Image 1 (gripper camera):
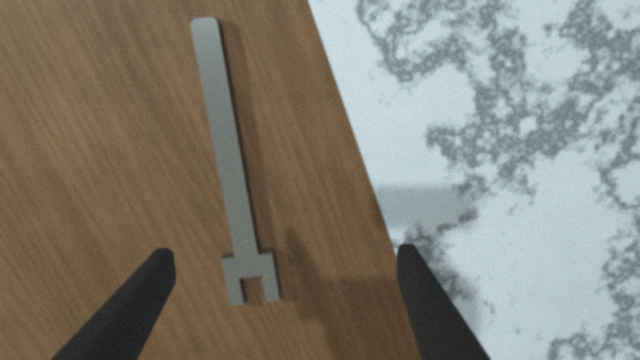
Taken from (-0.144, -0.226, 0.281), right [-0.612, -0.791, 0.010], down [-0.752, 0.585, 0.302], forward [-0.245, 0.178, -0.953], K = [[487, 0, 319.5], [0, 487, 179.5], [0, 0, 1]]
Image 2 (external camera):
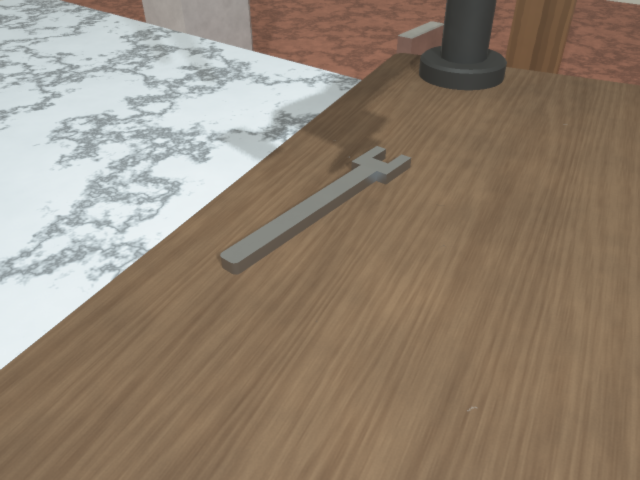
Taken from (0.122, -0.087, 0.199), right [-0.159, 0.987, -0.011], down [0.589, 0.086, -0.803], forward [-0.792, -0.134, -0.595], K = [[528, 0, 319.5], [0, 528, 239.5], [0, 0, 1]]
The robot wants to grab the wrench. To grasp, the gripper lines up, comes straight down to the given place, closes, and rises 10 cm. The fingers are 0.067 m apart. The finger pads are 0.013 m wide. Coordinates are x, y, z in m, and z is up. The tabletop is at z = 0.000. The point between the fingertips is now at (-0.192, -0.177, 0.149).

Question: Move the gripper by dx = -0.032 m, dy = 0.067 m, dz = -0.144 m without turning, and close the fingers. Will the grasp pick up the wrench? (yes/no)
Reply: yes

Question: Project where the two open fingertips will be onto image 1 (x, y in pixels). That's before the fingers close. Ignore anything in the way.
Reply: (194, 253) and (302, 251)
